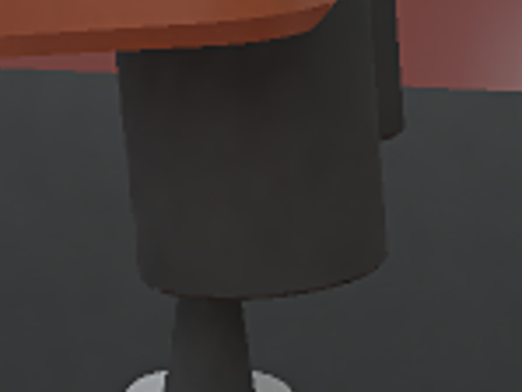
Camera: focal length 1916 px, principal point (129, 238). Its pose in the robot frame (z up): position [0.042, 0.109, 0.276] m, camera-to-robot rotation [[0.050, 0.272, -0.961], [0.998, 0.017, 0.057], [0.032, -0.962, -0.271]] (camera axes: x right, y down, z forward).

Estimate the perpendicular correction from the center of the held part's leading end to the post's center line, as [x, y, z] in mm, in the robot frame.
[-1.3, -2.9, -0.1]
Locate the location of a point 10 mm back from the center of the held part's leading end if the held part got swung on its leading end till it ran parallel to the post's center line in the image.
(264, 89)
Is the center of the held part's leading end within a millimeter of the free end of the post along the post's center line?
yes
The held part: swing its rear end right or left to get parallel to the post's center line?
right
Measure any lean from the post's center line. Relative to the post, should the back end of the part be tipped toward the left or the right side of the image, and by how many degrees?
Toward the right side, 5 degrees
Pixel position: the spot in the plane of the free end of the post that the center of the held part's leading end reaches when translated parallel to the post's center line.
(263, 280)
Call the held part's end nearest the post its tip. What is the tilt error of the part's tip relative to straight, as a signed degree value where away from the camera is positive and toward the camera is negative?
-2°
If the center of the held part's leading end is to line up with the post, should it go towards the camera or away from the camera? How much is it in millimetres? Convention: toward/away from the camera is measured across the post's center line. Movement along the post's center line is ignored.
away, 1.0 mm
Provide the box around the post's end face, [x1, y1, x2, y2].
[180, 266, 237, 283]
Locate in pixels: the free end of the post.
(208, 274)
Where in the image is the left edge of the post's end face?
(180, 274)
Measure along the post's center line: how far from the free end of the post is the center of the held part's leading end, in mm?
0.8 mm
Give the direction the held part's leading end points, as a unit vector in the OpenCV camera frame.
[0.10, 0.97, 0.24]
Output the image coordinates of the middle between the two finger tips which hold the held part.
(239, 3)
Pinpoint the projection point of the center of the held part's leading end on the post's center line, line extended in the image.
(208, 261)
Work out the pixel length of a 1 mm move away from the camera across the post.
5.3
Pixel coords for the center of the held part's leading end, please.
(263, 266)
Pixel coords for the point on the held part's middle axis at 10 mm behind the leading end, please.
(247, 89)
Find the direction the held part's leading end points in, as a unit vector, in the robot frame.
[0.04, 0.13, -0.99]
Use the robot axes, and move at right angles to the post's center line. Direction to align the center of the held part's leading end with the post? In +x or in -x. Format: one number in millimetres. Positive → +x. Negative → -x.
-1.3
